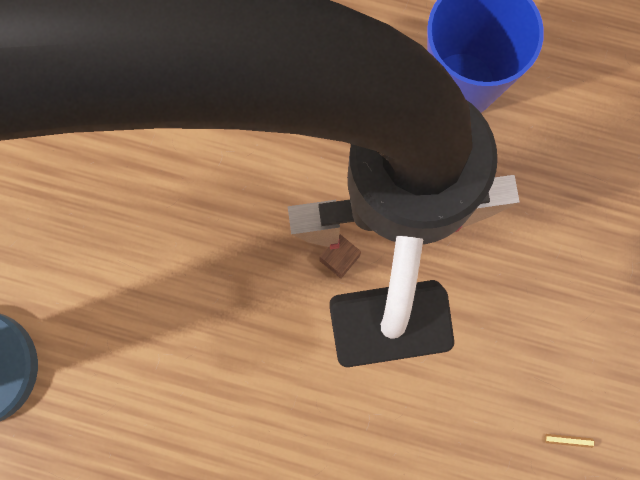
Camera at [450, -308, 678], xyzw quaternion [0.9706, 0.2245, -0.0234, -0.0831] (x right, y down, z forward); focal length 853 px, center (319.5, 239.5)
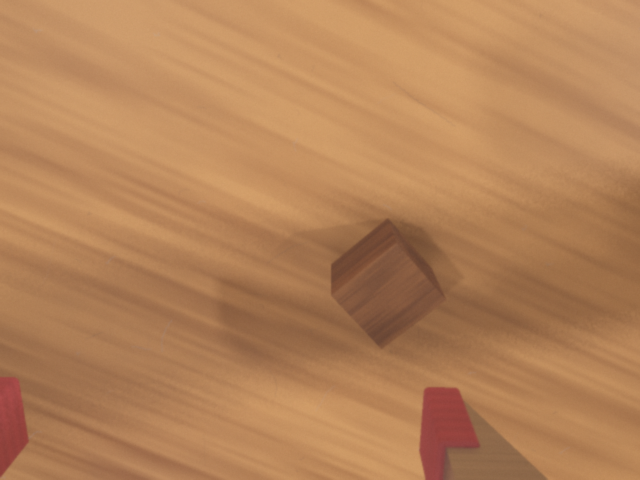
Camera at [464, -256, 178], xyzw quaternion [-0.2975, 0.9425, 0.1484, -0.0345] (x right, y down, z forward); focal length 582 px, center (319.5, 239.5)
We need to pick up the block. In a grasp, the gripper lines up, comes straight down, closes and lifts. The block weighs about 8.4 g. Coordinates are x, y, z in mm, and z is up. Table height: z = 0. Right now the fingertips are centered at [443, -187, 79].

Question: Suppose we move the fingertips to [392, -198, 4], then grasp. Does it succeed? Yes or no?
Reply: No

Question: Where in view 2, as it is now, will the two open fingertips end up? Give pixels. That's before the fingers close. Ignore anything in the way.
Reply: [293, 334] and [532, 339]

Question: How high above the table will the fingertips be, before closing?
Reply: 4 mm
